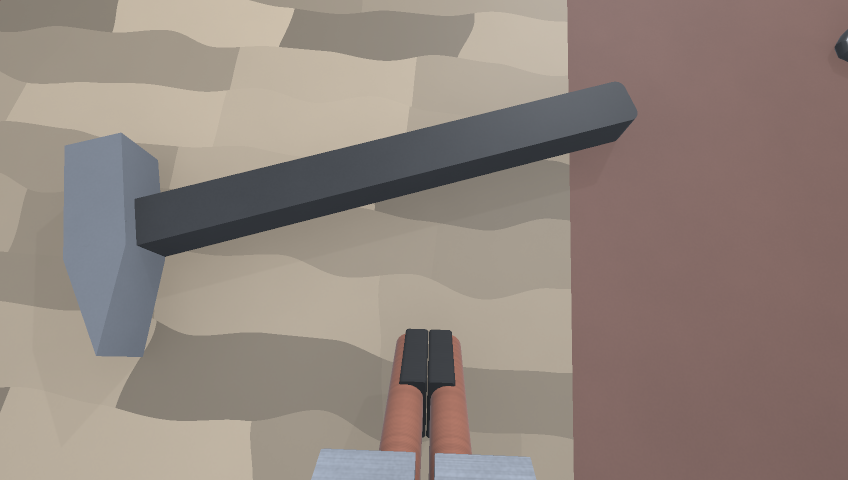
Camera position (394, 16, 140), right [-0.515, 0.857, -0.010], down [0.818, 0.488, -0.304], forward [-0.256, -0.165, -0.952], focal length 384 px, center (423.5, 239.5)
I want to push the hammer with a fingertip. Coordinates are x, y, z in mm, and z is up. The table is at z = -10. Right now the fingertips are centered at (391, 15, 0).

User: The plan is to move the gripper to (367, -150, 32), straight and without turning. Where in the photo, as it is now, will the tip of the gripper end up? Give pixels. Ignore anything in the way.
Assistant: (64, 44)

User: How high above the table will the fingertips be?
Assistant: 42 mm

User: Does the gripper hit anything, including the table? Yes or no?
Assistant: No
